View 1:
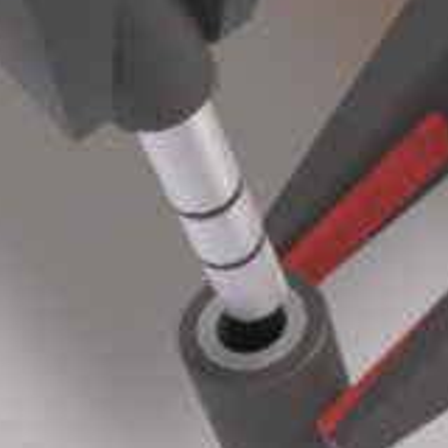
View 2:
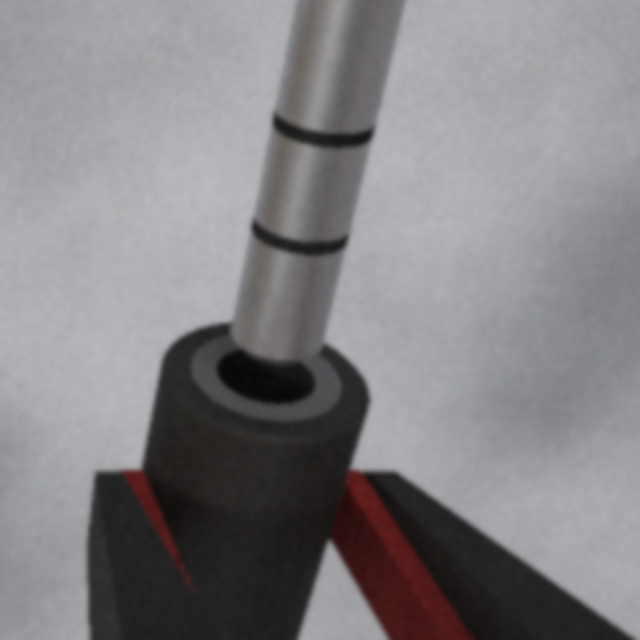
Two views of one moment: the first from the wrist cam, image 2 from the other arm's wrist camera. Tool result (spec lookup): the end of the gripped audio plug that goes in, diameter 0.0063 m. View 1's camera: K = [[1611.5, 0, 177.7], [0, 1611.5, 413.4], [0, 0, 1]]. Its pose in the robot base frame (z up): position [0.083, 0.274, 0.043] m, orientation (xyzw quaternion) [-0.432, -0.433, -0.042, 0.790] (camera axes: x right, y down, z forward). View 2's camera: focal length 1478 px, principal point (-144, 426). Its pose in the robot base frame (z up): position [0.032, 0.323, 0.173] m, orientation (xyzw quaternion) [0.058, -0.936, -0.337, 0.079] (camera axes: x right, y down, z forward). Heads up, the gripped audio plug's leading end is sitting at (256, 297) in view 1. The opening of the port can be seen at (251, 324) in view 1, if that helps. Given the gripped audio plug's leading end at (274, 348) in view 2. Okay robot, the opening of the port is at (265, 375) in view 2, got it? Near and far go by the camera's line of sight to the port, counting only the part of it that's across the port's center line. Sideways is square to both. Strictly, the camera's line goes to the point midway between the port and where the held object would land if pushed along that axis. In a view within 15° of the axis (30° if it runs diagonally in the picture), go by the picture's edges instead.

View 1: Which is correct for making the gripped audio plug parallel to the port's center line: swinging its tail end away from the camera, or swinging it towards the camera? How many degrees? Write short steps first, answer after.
Tip at (256, 297)
30 mm back along its center line: (158, 86)
If it were straight, that would be at (176, 72)
The difference has a component of 6.5 px towards the camera
At about 8.68 px/mm, that's 6.5 / 8.68 = 0.7 mm
Its tail end leans asin(0.7 / 30) = 1° that way, so its tip points away from the camera
Answer: 1 deg away
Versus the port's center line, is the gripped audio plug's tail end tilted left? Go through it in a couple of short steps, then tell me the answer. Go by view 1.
Tip at (256, 297)
30 mm back along its center line: (158, 86)
If it were straight, that would be at (176, 72)
The difference has a component of 21.2 px left
At about 12.63 px/mm, that's 21.2 / 12.63 = 1.7 mm
Its tail end leans asin(1.7 / 30) = 3° that way, so its tip points right
Answer: Yes
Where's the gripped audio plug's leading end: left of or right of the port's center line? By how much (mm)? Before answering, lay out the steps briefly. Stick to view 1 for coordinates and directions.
Tip at (256, 297), port at (251, 324)
Gap along the axis ≈ 3.3 mm
Pushed straight in, it lands at (263, 318)
Its miss has a component of 13.7 px right
Scale that way ≈ 10.44 px/mm
Offset = 13.7 / 10.44 = 1.3 mm
Answer: 1.3 mm right
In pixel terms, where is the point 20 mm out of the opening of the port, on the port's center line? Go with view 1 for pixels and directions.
(201, 188)
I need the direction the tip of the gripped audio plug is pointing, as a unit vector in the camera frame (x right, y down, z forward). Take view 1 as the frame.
[0.30, 0.50, 0.81]
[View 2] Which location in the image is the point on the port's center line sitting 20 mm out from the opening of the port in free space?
(328, 123)
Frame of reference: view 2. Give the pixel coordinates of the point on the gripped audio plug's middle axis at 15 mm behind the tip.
(317, 150)
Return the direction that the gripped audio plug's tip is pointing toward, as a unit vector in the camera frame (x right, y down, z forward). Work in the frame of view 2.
[-0.03, 0.83, 0.56]
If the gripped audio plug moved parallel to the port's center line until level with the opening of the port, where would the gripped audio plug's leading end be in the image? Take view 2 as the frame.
(264, 386)
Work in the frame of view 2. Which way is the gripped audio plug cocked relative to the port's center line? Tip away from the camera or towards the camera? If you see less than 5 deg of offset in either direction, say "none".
none
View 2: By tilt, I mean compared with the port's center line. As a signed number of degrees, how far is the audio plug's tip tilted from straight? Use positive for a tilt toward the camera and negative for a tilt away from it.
+3°
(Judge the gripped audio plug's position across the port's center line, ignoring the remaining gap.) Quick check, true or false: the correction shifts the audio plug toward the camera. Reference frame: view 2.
False
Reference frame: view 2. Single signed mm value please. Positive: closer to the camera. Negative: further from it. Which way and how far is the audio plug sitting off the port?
1.3
